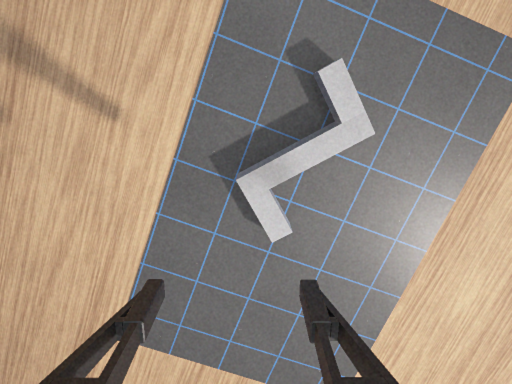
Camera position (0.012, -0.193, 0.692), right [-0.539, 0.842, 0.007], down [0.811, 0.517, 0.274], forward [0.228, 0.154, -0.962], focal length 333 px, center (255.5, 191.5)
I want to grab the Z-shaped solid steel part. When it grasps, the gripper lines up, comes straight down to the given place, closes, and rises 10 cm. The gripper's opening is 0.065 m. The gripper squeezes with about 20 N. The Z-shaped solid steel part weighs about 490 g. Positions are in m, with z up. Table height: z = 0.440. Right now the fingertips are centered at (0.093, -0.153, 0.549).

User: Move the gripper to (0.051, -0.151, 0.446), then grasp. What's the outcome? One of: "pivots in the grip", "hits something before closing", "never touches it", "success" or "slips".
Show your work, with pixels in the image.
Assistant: Open fingertips: (230, 172) and (316, 172)
Their height above the table: 0.006 m
Way in: clear.
The fingers overlap it by 0.014 m from their tips.
Width at the pads: 0.047 m
Once gripped, the pads press on it about 20° from head-on.
Weight: about 490 g
Center of mass: (302, 154), 0.030 m horizontally from the middle of where it's gripped
The pads can hold that.
Answer: success
